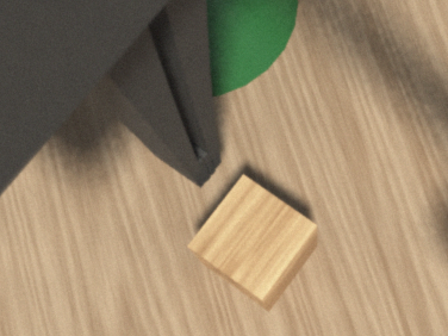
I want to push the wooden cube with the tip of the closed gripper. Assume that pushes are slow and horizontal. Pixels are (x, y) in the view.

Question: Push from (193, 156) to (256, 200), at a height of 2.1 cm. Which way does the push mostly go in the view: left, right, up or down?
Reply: right

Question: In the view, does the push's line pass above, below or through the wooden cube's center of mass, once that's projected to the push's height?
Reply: Above it

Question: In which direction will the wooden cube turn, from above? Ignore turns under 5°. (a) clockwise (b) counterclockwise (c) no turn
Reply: a
